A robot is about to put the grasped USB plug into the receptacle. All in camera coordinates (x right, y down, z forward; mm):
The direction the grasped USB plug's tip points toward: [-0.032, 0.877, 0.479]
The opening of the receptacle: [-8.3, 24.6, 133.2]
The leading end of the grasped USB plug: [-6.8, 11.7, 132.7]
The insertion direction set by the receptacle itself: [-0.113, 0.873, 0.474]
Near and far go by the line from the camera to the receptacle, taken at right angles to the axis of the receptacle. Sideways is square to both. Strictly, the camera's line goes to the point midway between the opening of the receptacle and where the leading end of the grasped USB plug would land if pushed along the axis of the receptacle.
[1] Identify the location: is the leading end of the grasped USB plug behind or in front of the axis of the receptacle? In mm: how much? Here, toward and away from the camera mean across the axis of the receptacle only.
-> Behind, 6 mm

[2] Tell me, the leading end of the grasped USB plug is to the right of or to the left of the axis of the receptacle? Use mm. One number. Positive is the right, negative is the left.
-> 0

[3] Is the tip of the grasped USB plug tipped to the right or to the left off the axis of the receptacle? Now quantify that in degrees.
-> Right, 5 degrees
